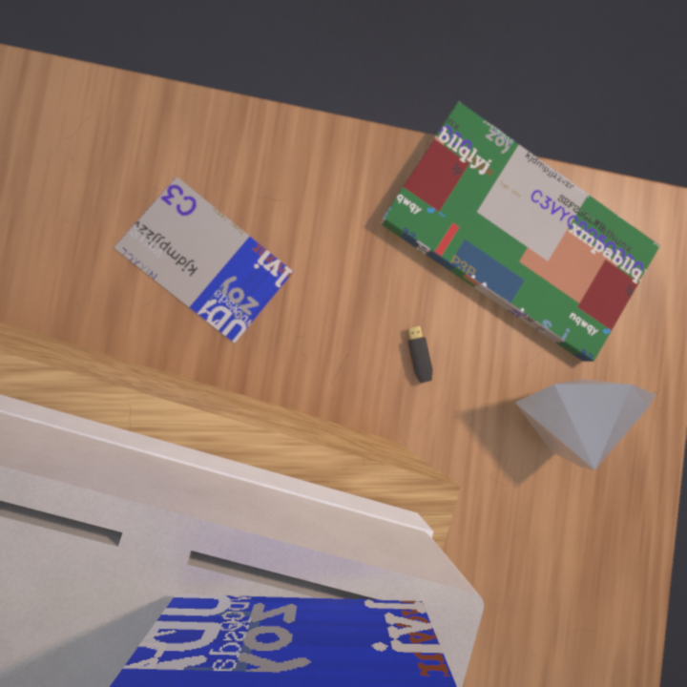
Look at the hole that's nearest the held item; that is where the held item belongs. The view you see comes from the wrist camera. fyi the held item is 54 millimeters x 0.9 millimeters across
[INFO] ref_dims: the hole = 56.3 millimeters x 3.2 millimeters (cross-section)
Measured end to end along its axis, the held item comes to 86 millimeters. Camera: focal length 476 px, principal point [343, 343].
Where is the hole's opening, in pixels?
[308, 588]
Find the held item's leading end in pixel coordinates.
[299, 599]
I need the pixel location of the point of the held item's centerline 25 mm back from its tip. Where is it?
[289, 668]
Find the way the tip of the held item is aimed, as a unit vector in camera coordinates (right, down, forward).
[-0.03, 0.07, 1.00]
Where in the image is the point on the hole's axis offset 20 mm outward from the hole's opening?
[313, 638]
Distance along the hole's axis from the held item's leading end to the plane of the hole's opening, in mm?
4.4 mm
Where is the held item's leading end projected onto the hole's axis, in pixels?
[309, 598]
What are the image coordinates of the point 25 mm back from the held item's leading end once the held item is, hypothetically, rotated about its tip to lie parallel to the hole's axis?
[304, 672]
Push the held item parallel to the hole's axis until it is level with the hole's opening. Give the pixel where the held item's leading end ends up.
[299, 589]
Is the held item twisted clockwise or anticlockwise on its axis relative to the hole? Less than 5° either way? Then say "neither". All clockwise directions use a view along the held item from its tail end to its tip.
anticlockwise
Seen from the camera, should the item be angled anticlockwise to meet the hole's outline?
No
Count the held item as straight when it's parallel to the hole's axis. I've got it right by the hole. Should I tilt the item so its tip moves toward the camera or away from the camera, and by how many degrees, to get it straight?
Tip toward the camera, 2°
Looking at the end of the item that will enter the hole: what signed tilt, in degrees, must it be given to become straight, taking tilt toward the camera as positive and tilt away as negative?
2°
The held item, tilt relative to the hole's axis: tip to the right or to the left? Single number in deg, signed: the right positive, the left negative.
5
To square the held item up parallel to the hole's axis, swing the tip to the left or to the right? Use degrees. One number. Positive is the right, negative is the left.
-5
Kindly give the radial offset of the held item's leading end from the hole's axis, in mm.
2.2 mm
